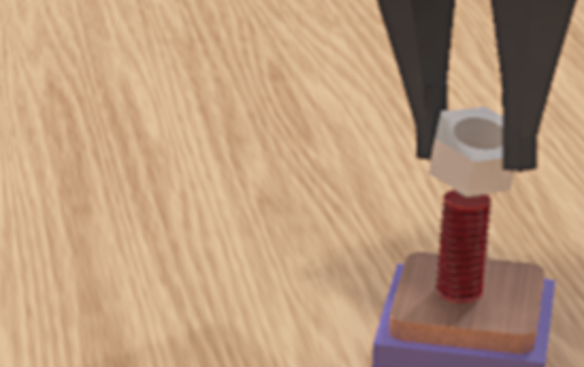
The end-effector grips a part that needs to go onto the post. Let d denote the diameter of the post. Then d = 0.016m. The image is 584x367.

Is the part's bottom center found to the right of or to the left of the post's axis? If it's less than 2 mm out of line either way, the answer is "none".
none
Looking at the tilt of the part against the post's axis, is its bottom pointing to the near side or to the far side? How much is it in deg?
far side, 14.7 degrees
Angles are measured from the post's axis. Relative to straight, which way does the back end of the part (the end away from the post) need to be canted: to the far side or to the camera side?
Far side
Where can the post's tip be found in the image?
(467, 196)
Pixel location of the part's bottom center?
(472, 168)
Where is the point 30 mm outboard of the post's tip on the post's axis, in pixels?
(475, 105)
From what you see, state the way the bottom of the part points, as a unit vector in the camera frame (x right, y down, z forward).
[-0.09, 0.72, 0.69]
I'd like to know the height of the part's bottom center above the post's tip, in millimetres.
9.2 mm
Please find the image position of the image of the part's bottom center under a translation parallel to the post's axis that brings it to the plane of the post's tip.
(469, 196)
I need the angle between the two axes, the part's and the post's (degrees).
16.0 degrees
